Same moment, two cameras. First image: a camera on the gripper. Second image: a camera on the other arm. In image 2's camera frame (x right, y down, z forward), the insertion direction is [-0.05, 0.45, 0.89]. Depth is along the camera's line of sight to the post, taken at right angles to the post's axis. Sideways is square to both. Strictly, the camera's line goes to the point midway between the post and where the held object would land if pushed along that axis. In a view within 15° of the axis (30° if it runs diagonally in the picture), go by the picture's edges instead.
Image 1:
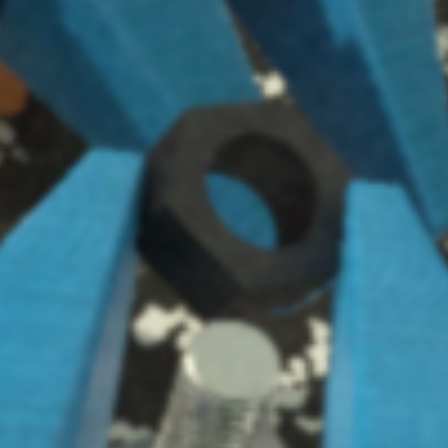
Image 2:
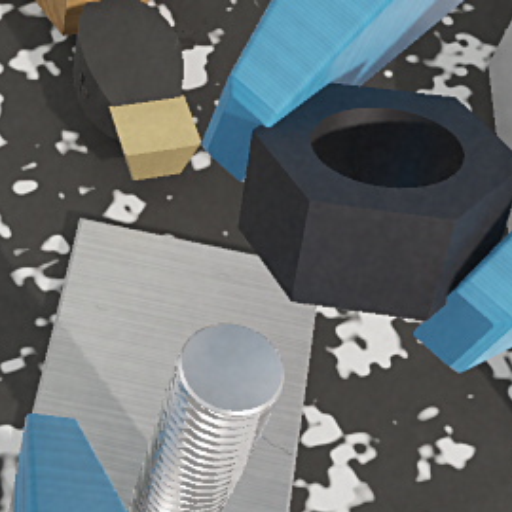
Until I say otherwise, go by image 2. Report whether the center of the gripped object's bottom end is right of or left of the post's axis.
right
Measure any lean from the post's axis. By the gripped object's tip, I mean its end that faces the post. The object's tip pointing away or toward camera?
toward
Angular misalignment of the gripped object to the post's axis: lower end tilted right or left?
right
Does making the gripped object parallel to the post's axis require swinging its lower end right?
no
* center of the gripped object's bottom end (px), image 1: (222, 229)
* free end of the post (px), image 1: (234, 360)
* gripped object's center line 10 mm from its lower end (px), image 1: (264, 190)
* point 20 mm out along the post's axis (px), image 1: (271, 260)
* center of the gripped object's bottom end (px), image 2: (363, 247)
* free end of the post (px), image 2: (231, 367)
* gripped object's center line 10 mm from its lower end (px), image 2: (386, 148)
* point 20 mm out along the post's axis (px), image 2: (276, 258)
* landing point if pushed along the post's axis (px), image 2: (290, 392)
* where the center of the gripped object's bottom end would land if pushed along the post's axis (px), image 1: (179, 364)
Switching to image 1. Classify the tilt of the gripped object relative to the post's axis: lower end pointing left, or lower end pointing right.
left
